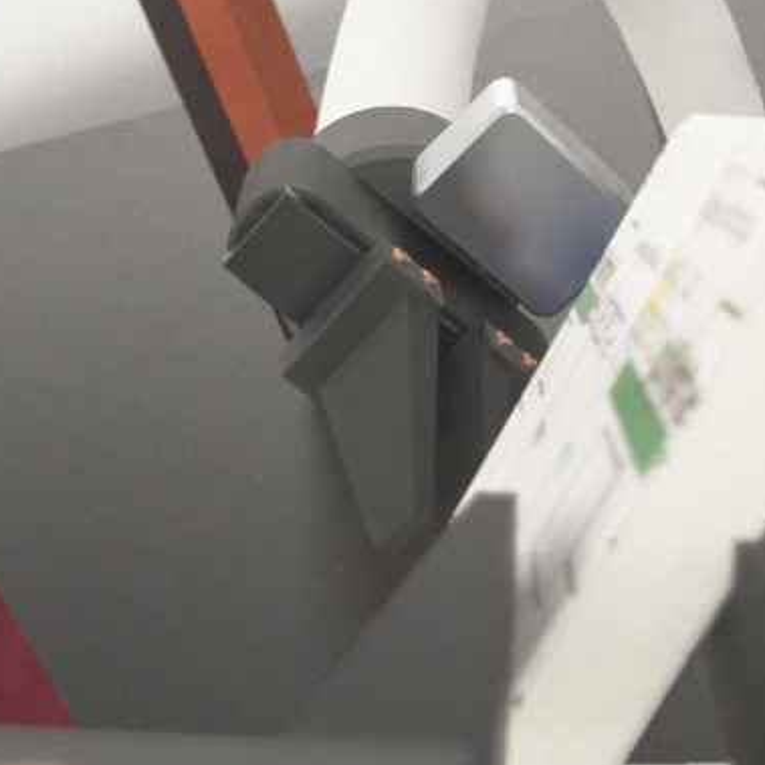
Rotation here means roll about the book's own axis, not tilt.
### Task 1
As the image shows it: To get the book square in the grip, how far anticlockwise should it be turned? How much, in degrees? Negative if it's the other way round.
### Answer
+28
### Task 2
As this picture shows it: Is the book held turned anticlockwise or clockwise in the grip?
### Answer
clockwise
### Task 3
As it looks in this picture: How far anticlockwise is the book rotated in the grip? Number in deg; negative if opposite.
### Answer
-28
